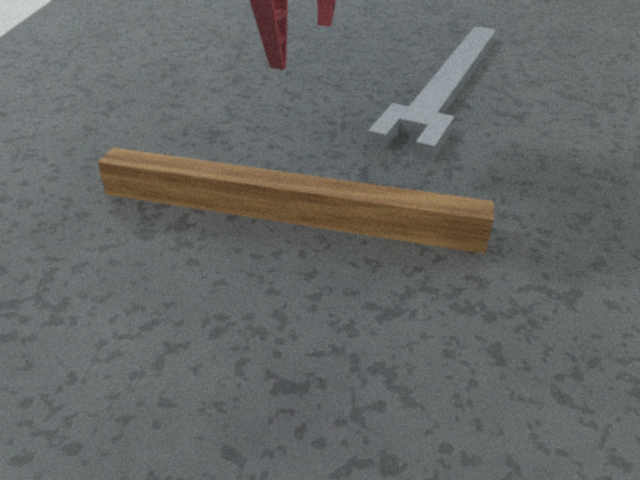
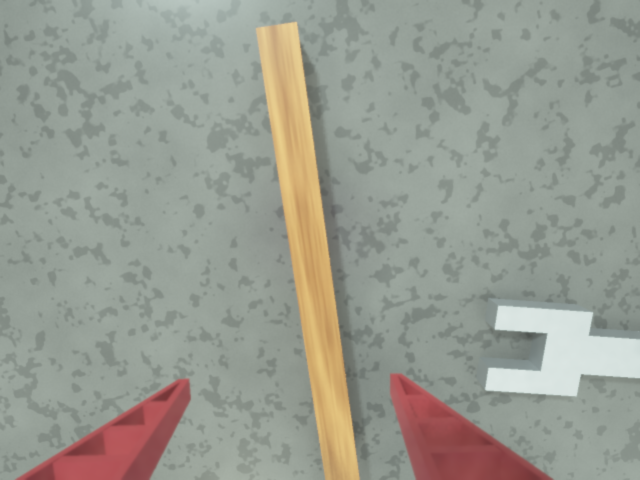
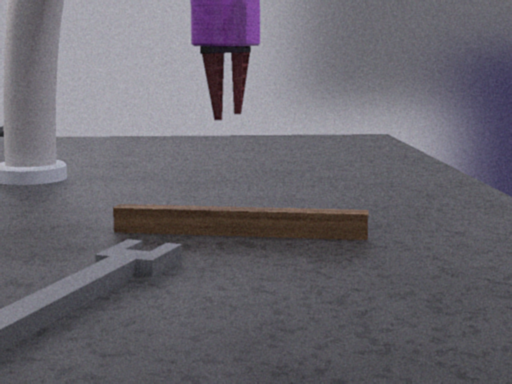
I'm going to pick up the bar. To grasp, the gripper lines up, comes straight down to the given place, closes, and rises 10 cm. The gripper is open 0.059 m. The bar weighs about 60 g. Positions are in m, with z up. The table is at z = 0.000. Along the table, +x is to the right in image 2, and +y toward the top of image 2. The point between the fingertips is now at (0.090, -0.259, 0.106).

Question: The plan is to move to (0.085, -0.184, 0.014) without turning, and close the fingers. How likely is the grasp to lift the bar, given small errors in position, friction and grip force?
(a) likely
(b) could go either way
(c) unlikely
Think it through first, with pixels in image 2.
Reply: Open fingertips: (232, 147) and (352, 144)
Their height above the table: 0.014 m
Way in: clear.
The fingers overlap it by 0.010 m from their tips.
Width at the pads: 0.019 m
Once gripped, the pads press on it about 5° from head-on.
Weight: about 60 g
Center of mass: (313, 270), 0.064 m horizontally from the middle of where it's gripped
The pads can hold that.
Answer: a

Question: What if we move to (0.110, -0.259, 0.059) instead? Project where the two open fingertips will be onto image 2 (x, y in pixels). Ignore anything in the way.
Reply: (274, 327) and (418, 323)

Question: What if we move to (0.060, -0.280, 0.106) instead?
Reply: (95, 453) and (289, 448)

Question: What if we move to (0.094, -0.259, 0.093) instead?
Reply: (216, 367) and (396, 362)

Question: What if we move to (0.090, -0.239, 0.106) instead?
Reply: (186, 323) and (392, 318)
